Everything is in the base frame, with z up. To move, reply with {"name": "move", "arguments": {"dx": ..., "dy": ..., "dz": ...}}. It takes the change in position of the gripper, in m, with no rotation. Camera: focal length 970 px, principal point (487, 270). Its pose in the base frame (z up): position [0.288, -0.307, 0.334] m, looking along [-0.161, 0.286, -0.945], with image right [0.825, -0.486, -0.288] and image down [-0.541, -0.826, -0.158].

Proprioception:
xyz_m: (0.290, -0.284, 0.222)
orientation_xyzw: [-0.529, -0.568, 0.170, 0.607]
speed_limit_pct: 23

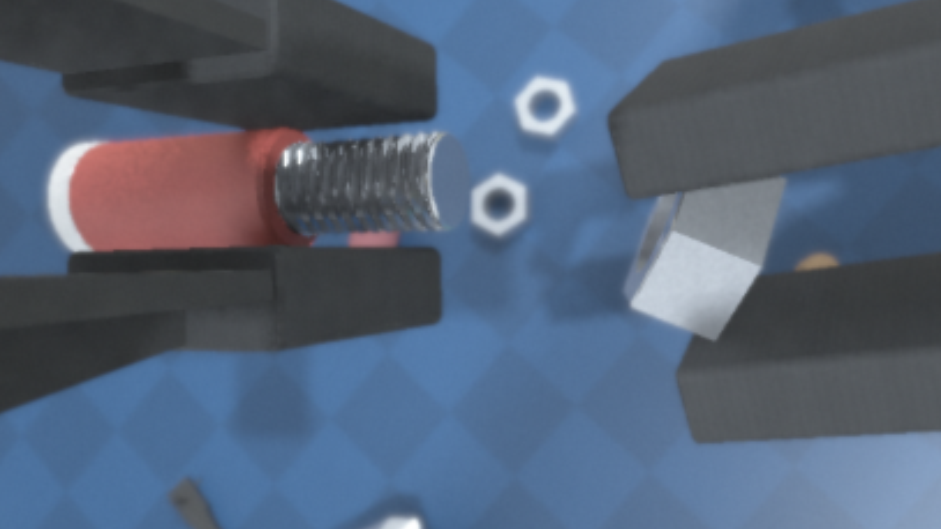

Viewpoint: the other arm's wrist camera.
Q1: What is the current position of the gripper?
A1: (0.290, -0.284, 0.222)
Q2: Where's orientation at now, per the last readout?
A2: [-0.529, -0.568, 0.170, 0.607]
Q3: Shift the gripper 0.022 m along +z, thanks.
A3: {"name": "move", "arguments": {"dx": 0.000, "dy": 0.000, "dz": 0.022}}
